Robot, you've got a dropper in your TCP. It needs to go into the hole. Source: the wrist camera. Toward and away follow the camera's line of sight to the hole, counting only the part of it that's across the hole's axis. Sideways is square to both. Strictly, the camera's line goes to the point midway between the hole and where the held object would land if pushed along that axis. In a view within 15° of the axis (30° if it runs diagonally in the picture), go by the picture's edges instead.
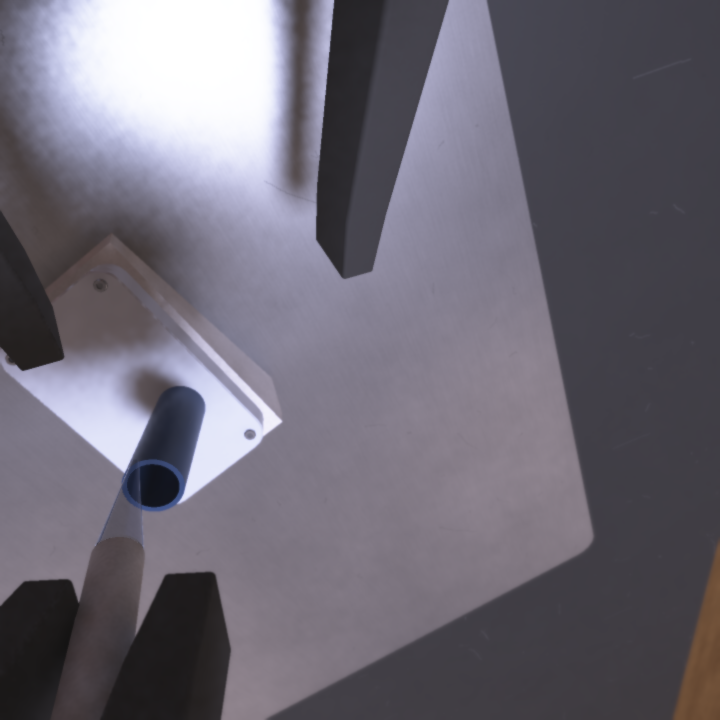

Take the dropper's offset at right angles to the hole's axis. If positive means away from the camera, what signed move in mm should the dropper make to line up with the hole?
+9.9 mm

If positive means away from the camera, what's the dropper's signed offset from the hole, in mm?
-9.9 mm

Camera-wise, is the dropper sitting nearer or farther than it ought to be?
nearer

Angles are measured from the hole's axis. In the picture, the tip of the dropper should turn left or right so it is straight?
right

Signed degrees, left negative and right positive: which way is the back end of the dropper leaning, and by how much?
+7°

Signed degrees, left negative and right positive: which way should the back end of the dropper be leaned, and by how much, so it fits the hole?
-7°

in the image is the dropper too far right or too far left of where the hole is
too far left

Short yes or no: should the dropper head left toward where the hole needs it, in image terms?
No
